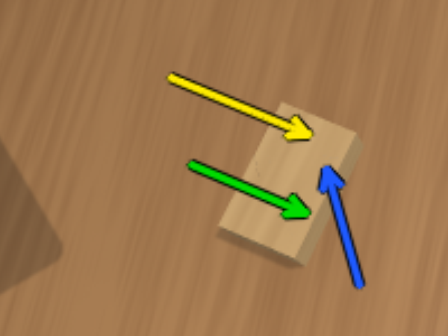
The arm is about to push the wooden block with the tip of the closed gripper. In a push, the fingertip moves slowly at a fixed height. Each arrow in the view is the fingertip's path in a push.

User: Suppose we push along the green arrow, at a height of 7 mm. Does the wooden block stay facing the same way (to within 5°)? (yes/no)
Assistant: no

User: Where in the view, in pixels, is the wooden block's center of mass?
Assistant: (293, 184)
